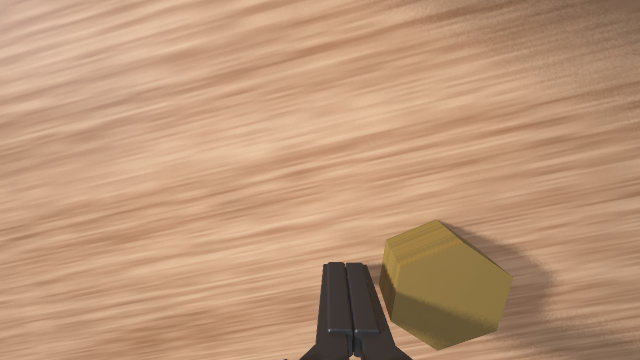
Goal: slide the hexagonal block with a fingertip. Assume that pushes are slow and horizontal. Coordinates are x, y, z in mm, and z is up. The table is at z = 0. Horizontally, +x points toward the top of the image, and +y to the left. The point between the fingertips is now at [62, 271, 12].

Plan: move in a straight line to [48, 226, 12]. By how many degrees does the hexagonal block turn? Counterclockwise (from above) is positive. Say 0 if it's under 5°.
20
